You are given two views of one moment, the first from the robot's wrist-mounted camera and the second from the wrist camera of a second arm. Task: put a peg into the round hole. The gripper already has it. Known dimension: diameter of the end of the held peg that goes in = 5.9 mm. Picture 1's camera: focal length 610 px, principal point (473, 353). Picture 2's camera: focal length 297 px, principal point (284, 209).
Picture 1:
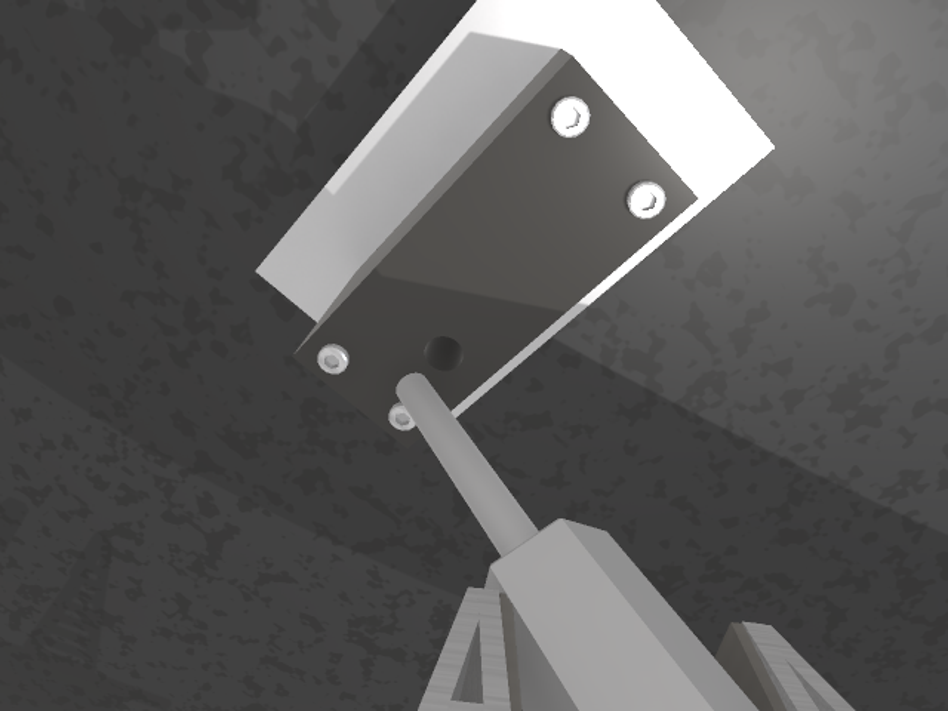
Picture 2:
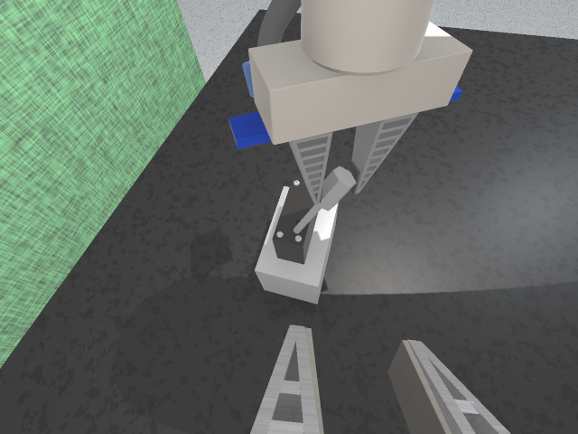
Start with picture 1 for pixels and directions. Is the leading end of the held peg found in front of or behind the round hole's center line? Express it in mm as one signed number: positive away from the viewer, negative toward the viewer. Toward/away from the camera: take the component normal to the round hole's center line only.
7.3
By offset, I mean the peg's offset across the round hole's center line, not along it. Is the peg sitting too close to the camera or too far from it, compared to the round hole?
Too far
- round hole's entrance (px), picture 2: (298, 223)
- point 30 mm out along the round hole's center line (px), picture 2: (297, 205)
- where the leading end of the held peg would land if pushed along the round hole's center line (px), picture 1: (413, 381)
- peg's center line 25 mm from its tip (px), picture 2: (311, 214)
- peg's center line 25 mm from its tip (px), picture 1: (476, 480)
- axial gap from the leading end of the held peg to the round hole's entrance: 1.7 mm
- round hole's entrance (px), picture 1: (443, 354)
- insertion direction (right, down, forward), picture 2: [0.08, 0.51, 0.86]
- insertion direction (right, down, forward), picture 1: [0.09, -0.46, 0.88]
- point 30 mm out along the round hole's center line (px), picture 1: (413, 460)
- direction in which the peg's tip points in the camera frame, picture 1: [-0.45, -0.51, 0.73]
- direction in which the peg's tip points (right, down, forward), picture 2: [-0.45, 0.58, 0.68]
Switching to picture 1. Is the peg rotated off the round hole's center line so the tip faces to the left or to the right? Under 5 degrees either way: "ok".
left
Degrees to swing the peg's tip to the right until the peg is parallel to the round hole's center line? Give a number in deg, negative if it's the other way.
33
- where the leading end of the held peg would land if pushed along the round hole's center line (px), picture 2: (296, 231)
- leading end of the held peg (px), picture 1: (411, 386)
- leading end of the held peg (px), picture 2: (296, 230)
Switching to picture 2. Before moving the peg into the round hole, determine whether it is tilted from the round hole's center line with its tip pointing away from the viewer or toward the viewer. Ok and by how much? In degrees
toward, 8 degrees
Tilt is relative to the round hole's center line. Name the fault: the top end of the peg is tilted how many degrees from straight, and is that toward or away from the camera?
8 degrees away from the camera
